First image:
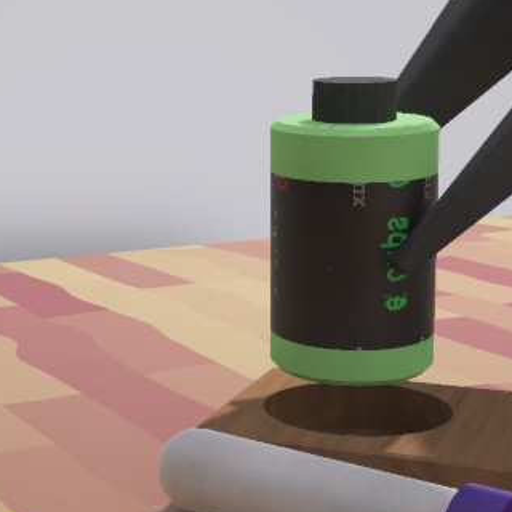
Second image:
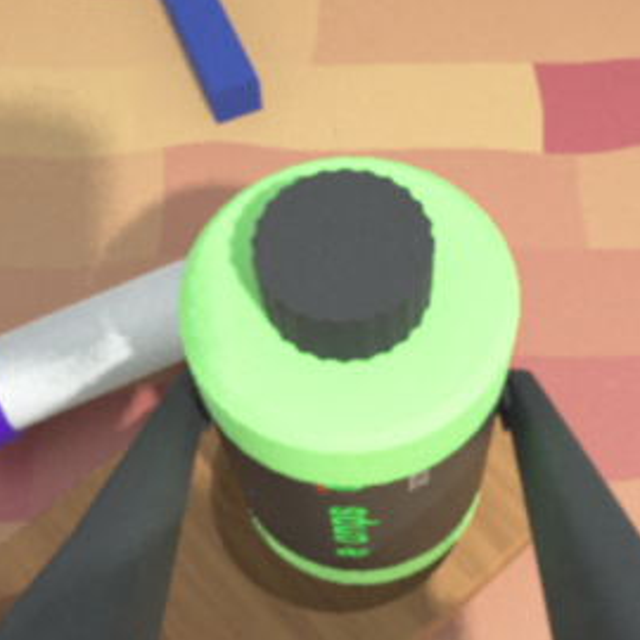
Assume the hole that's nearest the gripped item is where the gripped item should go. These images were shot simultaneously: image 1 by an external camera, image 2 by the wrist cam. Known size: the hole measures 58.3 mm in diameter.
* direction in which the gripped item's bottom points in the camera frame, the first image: [0.02, 0.98, 0.19]
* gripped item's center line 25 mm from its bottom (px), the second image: (358, 424)
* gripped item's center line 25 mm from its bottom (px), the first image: (351, 285)
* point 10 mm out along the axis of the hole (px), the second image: (338, 471)
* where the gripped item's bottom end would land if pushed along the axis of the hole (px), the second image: (361, 489)
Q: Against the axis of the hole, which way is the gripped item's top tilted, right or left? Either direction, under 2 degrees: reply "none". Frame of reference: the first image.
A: none
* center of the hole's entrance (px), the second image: (338, 485)
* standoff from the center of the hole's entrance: 13.0 mm
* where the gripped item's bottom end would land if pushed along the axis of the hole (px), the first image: (350, 402)
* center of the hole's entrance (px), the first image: (357, 407)
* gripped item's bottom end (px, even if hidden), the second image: (361, 470)
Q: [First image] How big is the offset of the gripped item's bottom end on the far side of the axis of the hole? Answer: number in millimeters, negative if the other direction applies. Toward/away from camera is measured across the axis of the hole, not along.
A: 4.7
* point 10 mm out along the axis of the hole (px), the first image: (357, 376)
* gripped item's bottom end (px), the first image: (350, 362)
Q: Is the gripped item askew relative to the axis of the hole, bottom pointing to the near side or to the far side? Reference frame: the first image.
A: far side
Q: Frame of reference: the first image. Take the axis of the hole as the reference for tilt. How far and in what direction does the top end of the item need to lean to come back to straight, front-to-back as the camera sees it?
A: 2.5° away from the camera
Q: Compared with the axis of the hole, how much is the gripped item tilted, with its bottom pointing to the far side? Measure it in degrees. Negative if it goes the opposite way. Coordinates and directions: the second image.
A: -1.6
